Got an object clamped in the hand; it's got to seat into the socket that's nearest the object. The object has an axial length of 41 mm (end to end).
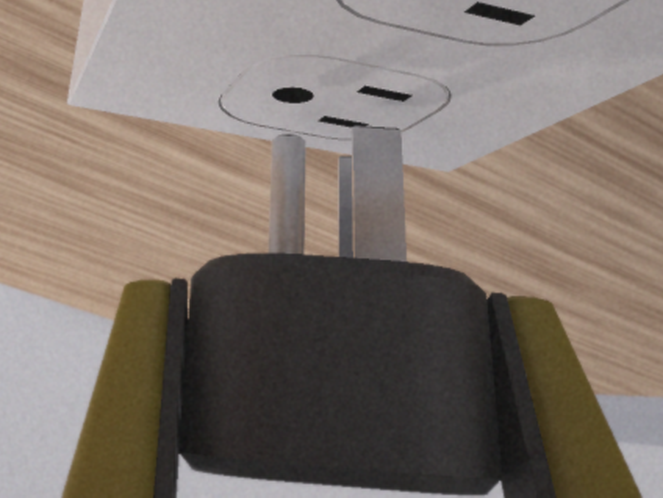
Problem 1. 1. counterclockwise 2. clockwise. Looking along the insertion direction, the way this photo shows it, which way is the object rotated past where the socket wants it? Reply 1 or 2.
1
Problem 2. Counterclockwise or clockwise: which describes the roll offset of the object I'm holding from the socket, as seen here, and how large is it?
Counterclockwise, 18°.
